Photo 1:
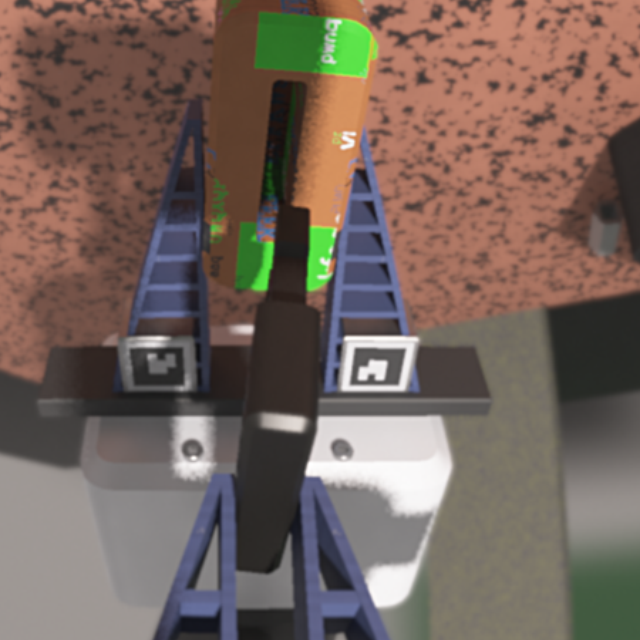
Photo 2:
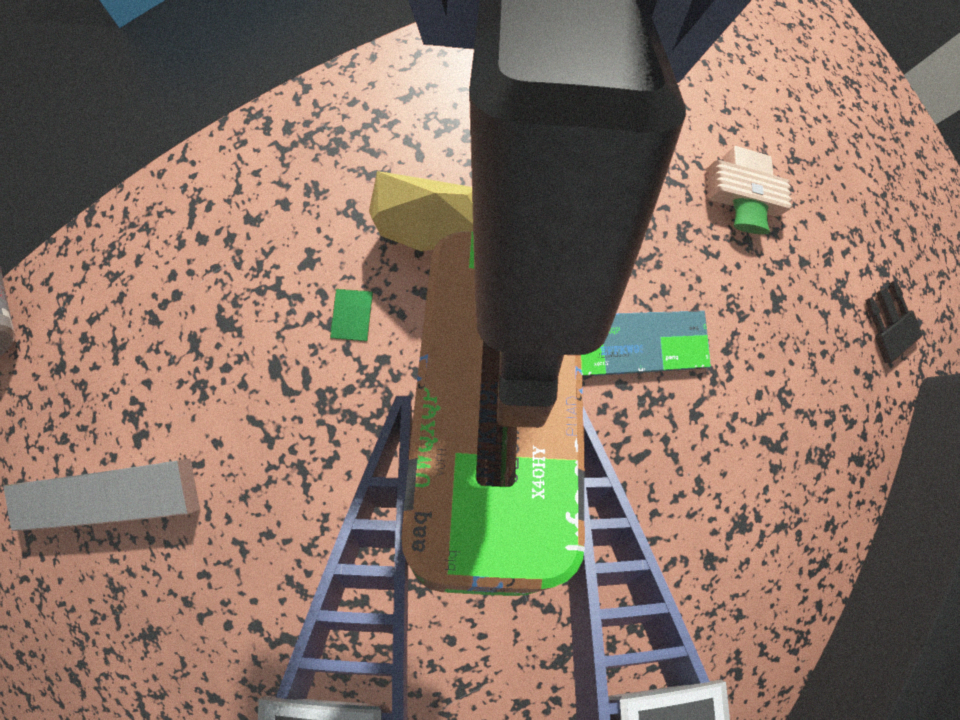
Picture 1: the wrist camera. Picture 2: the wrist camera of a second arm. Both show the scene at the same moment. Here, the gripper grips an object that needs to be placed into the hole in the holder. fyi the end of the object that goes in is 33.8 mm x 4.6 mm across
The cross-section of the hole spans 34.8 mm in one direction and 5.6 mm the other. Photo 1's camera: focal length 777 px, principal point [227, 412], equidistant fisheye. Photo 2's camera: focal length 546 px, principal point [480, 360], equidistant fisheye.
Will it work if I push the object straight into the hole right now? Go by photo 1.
Not yet. Swing the object's rear end 4.8 degrees right, pivoting on its leading end. Move the object 0.5 mm right and 2.6 mm to the near side. Then slide it straight in.
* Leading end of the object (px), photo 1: [282, 284]
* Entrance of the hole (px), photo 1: [279, 167]
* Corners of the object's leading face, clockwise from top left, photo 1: [277, 203], [311, 207], [286, 351], [258, 347]
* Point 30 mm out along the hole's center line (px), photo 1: [286, 292]
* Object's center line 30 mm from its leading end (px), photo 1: [269, 454]
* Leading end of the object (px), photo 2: [523, 292]
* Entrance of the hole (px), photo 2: [499, 374]
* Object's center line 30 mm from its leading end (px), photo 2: [546, 40]
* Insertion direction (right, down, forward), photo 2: [-0.08, 0.45, 0.89]
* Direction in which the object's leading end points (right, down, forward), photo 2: [0.01, 0.46, 0.89]
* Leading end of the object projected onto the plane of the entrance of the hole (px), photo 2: [498, 389]
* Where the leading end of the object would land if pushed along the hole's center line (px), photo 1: [277, 179]

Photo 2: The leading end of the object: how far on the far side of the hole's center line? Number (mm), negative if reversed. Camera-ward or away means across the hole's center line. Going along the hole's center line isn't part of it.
-2.6

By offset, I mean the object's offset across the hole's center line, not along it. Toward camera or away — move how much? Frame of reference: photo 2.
2.6 mm away from the camera.
